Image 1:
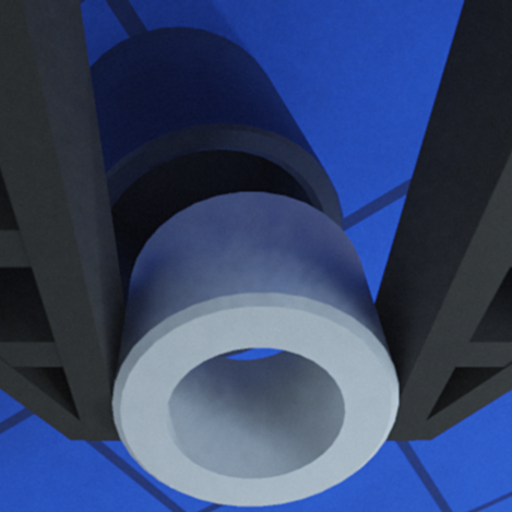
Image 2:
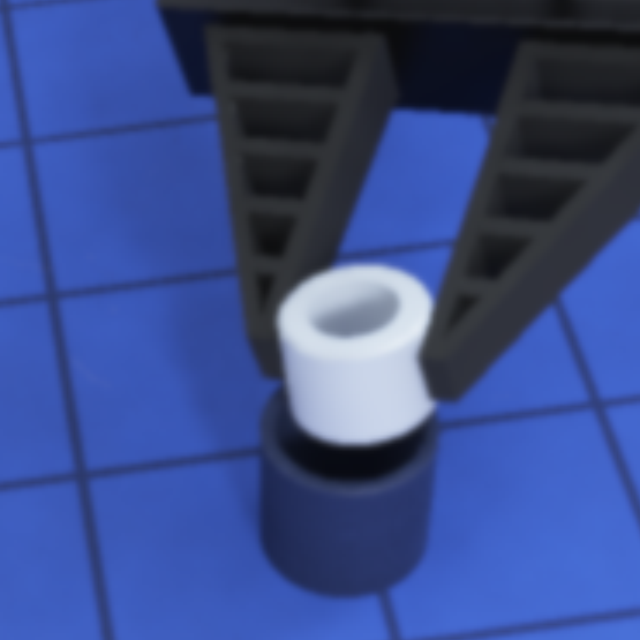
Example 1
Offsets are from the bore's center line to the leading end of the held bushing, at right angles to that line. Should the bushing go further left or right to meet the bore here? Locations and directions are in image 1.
left
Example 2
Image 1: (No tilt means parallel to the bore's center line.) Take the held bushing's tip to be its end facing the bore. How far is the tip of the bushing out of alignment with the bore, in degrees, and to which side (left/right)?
9 degrees, right
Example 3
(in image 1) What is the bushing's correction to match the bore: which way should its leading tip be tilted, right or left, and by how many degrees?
Left, 9 degrees
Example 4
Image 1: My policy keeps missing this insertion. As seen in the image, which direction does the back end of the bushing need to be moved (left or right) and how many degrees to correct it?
Right, 9 degrees
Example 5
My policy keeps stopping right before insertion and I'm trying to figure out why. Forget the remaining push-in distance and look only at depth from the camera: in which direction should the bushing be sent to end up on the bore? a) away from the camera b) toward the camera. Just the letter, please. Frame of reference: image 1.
b
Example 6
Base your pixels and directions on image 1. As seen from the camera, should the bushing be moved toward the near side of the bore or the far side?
near
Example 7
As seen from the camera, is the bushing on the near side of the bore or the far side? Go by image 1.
far
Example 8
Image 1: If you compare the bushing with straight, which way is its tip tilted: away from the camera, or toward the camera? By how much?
Away from the camera, 6 degrees
